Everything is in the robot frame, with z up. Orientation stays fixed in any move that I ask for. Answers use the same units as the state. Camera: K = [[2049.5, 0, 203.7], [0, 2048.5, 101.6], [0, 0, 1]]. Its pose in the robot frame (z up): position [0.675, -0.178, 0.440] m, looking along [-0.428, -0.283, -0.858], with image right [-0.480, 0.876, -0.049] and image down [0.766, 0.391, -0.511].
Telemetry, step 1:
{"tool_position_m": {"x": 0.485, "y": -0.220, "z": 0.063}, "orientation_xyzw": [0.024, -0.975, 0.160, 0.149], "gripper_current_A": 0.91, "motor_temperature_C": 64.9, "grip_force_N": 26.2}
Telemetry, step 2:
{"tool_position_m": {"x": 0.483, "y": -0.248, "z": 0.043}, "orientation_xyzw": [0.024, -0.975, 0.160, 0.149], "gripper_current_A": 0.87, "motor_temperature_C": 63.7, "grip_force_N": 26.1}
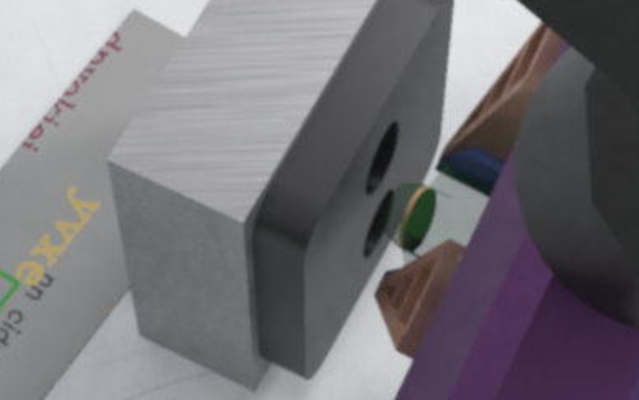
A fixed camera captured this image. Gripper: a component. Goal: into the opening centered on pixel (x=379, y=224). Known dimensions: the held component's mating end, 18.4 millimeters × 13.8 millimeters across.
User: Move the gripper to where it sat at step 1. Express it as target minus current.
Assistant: {"x": 0.002, "y": 0.028, "z": 0.020}
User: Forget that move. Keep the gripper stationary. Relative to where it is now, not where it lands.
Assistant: {"x": 0.000, "y": 0.000, "z": 0.000}
